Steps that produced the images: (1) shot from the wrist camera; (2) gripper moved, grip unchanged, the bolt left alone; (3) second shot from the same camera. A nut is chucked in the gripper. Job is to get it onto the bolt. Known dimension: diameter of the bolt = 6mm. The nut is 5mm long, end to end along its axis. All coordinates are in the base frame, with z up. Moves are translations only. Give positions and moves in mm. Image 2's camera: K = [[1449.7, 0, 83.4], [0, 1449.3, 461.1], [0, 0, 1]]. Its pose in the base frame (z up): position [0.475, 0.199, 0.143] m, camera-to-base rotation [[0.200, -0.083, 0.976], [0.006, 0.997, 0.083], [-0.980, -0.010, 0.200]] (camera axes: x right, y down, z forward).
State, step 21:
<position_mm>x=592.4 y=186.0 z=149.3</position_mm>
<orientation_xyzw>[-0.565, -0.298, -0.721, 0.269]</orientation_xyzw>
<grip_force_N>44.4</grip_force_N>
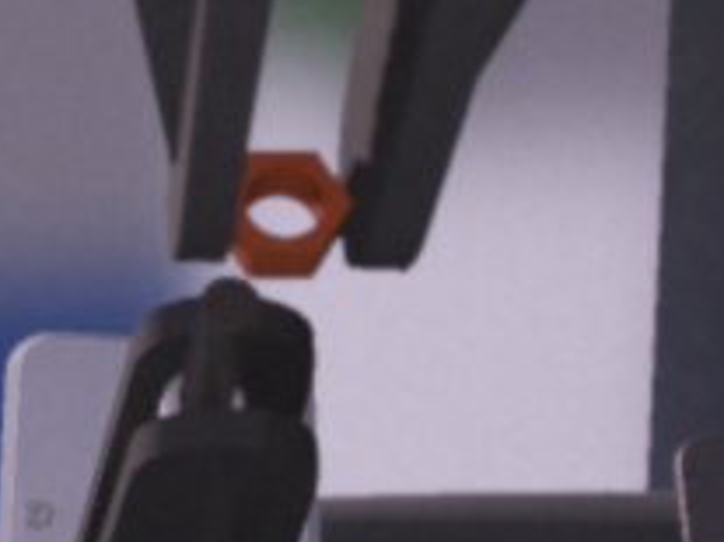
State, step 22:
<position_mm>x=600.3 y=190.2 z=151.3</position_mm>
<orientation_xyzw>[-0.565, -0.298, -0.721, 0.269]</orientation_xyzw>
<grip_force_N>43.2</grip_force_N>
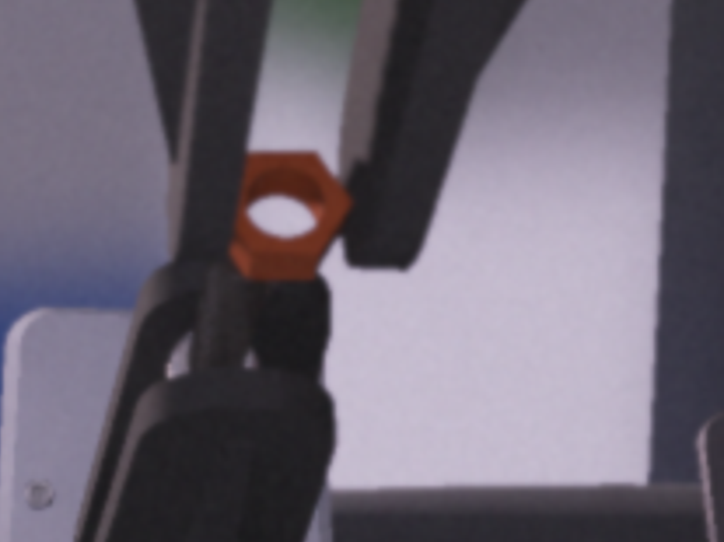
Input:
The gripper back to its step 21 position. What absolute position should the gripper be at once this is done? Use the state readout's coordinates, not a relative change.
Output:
x=592.4 y=186.0 z=149.3
